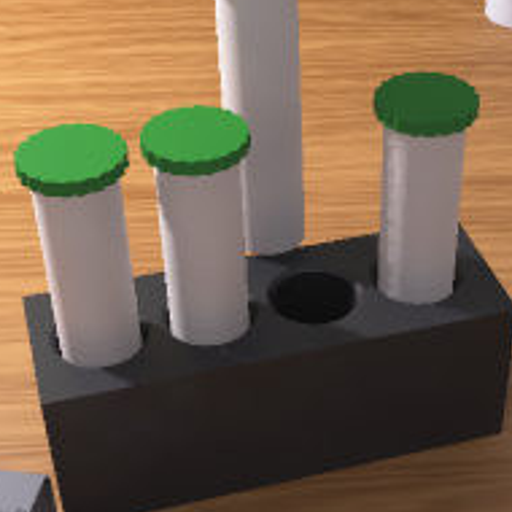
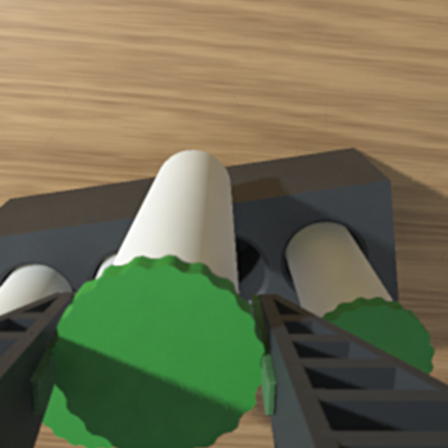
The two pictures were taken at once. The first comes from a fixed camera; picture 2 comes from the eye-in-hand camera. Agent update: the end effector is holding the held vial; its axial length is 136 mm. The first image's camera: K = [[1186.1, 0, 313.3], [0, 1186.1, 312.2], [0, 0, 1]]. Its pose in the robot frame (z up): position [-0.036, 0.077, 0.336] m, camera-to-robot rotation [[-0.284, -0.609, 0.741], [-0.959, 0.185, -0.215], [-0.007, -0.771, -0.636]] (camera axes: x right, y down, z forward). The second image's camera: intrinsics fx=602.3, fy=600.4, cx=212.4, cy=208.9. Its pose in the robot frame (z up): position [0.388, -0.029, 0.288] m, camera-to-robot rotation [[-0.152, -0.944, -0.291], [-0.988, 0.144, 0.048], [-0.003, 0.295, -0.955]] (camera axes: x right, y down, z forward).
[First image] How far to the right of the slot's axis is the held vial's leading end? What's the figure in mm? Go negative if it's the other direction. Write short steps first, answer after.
Tip at [269, 236], slot at [314, 293]
Gap along the axis ≈ 0.7 mm
Pushed straight in, it lands at [269, 237]
Its miss has a component of 44.1 px to the left
Scale that way ≈ 2.64 px/mm
Offset = 44.1 / 2.64 = 16.7 mm
So: -16.7
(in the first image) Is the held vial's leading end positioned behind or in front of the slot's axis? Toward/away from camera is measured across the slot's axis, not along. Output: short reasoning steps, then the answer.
The first image: tip at [269, 236], slot at [314, 293]
The second image: tip at [193, 186], slot at [226, 274]
Let g be the gap along the axis, d the offset away from the first image's camera, and s the offset to the right in the first image
s ≈ -16.7 mm
In the first image it looks 22.5 mm out along the axis: 0.78 g + 0.62 d + 0.02 s = 22.5
In the second image it looks -34.4 mm out along the axis: 0.4 g - 0.91 d + 0.14 s = -34.4
Solving: g = 0.9 mm, d = 35.6 mm
So: Behind
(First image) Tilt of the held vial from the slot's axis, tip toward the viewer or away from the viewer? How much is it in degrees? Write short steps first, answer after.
If it were straight, the held vial would be seen about 54° from end-on
It's seen about 56° from end-on
Its rear end leans 56 - 54 = 2° away from the viewer, so its tip points toward the viewer
So: Toward, 2 degrees
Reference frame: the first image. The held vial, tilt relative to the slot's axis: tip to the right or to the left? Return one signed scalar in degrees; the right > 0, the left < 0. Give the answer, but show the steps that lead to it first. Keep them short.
Tip at [269, 236]
50 mm back along its center line: [263, 122]
If it were straight, that would be at [264, 124]
The difference has a component of 1.8 px to the left
At about 2.75 px/mm, that's 1.8 / 2.75 = 0.7 mm
Its rear end leans asin(0.7 / 50) = 1° that way, so its tip points to the right
So: 1
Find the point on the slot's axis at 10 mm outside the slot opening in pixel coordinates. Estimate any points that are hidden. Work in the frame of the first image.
[314, 271]
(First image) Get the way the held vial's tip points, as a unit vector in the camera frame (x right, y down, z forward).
[0.02, 0.80, 0.61]
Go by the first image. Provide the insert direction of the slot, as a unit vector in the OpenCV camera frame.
[0.01, 0.77, 0.64]
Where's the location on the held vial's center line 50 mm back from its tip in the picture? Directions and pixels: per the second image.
[186, 222]
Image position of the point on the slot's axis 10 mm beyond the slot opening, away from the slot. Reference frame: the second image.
[227, 285]
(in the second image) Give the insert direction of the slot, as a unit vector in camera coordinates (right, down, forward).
[0.00, -0.30, 0.96]
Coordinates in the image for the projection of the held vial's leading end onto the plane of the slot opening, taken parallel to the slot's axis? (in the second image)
[193, 185]
